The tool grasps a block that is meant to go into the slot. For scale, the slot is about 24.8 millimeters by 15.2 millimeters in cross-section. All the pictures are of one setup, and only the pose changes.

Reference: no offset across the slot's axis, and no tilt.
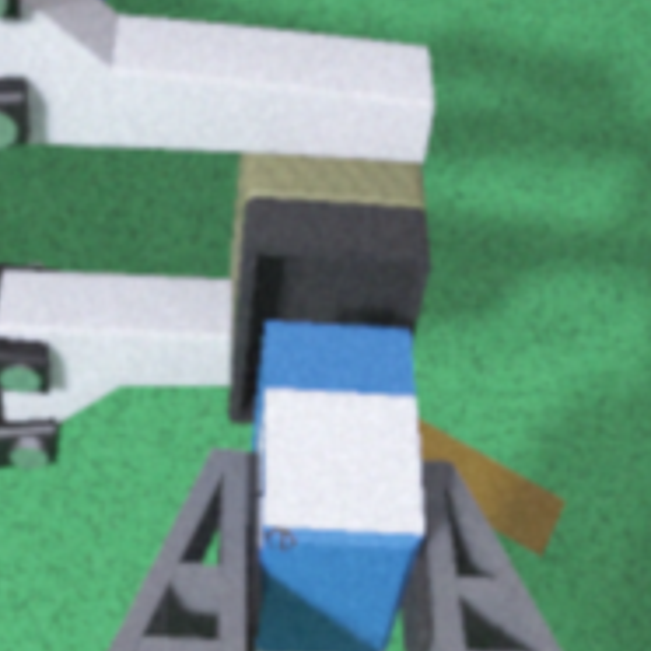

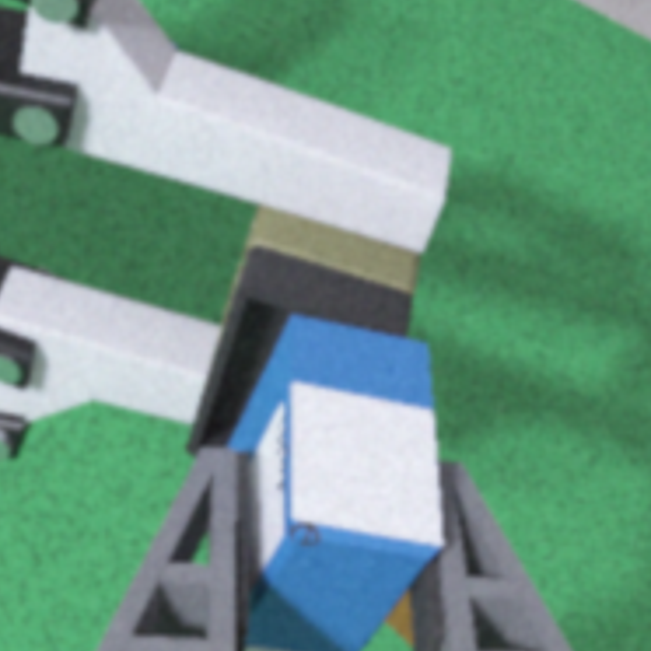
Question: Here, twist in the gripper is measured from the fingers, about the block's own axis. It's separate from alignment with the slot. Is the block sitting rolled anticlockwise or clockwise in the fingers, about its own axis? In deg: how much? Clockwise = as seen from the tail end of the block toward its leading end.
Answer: Clockwise, 13 degrees
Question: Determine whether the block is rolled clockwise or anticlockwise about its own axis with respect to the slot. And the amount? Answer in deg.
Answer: Clockwise, 3 degrees
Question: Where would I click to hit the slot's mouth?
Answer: [289, 399]
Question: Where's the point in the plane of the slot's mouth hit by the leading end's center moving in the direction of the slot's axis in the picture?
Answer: [331, 344]
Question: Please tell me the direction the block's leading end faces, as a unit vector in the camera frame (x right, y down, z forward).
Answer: [0.04, -0.81, 0.58]

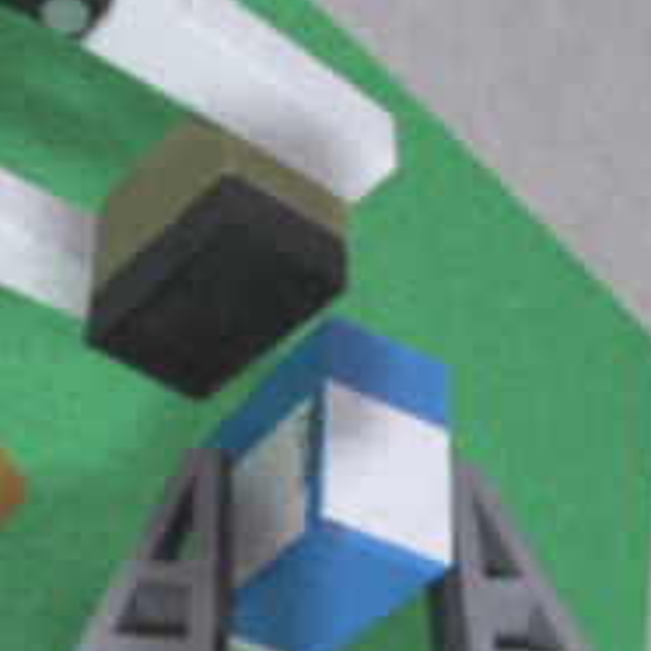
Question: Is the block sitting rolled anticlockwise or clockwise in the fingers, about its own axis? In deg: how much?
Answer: Clockwise, 27 degrees
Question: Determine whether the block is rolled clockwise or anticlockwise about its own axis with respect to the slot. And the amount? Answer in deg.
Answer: Anticlockwise, 8 degrees
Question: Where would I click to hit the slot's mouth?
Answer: [212, 315]
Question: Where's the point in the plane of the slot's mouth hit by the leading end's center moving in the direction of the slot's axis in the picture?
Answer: [317, 246]
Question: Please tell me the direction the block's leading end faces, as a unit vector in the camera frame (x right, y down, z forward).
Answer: [0.08, -0.81, 0.58]

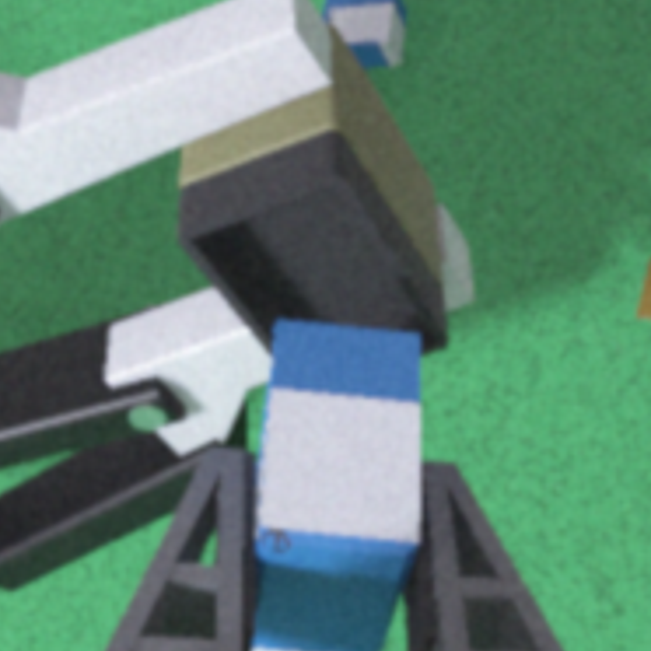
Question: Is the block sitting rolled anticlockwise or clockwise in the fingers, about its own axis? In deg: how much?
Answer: 0 degrees
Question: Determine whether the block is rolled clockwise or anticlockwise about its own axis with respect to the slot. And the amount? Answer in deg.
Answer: Clockwise, 32 degrees
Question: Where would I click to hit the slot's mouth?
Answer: [318, 293]
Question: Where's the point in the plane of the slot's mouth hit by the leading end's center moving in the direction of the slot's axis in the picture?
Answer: [332, 317]
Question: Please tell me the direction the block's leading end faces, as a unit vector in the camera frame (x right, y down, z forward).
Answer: [0.09, -0.83, 0.55]

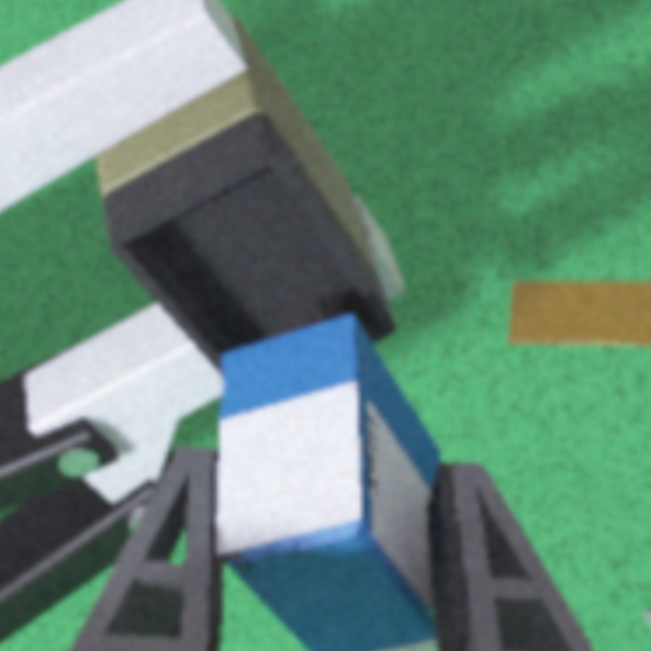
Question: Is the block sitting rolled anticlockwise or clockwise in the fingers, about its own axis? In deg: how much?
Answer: Anticlockwise, 30 degrees
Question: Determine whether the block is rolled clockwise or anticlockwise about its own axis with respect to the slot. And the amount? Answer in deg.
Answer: Clockwise, 2 degrees
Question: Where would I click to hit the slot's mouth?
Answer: [259, 288]
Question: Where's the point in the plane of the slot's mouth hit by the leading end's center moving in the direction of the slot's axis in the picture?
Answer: [323, 350]
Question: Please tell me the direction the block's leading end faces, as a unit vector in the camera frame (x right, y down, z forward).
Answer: [0.04, -0.81, 0.58]

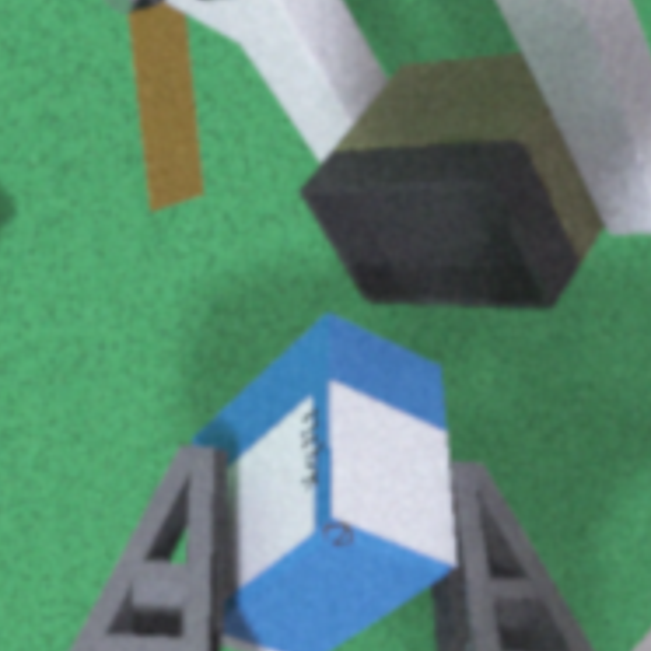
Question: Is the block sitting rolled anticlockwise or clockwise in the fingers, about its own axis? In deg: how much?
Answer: Clockwise, 30 degrees
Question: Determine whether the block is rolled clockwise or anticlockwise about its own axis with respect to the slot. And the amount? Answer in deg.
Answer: Anticlockwise, 23 degrees
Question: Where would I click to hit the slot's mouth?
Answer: [423, 246]
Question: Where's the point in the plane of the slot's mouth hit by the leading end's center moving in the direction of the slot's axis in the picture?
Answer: [436, 225]
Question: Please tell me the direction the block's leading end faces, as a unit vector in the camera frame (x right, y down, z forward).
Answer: [0.04, -0.81, 0.58]

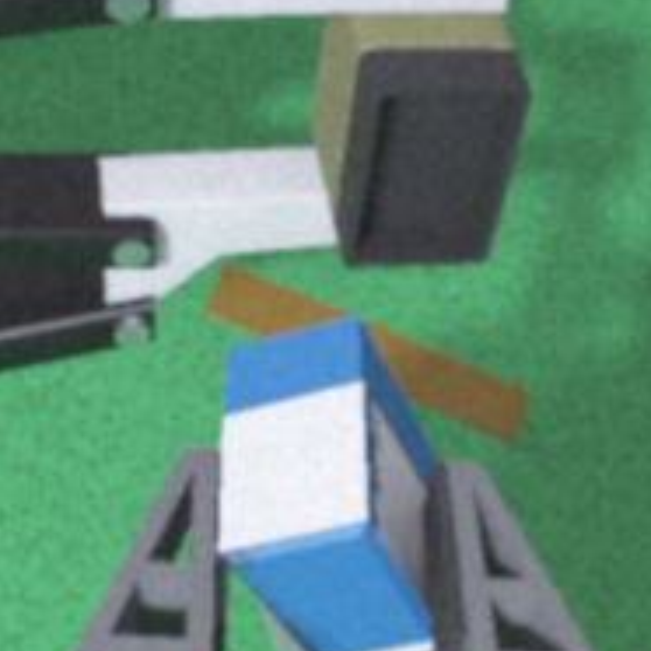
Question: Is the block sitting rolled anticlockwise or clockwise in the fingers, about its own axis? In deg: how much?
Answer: Anticlockwise, 28 degrees
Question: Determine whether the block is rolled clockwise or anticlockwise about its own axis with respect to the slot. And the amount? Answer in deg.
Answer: Anticlockwise, 28 degrees
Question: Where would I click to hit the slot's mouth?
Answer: [433, 182]
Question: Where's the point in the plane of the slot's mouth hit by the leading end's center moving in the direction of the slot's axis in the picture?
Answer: [294, 196]
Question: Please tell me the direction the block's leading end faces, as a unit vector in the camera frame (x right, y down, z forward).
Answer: [0.04, -0.81, 0.58]

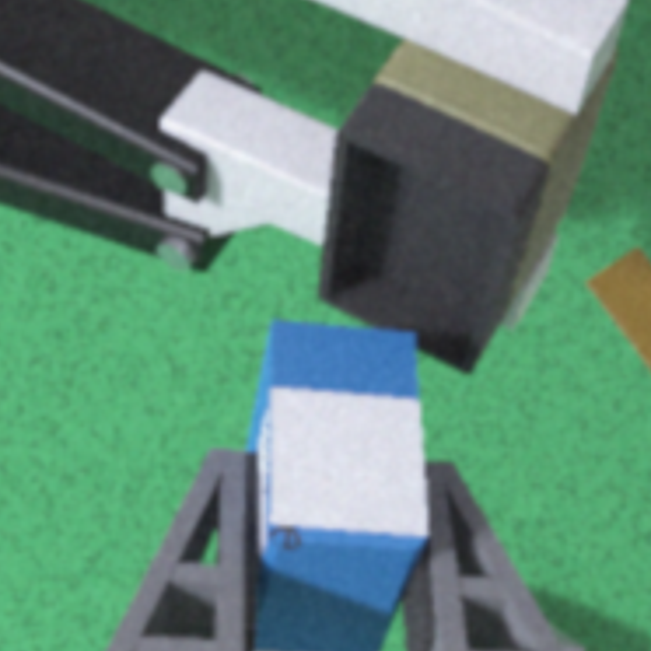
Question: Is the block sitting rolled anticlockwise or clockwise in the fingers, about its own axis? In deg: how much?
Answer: Clockwise, 3 degrees
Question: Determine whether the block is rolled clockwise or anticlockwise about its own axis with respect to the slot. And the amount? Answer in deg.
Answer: Clockwise, 3 degrees
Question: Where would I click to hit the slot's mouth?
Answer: [409, 260]
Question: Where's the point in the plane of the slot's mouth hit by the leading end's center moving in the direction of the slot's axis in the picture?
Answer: [372, 321]
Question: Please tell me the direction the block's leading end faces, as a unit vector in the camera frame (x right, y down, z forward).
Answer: [0.04, -0.81, 0.58]
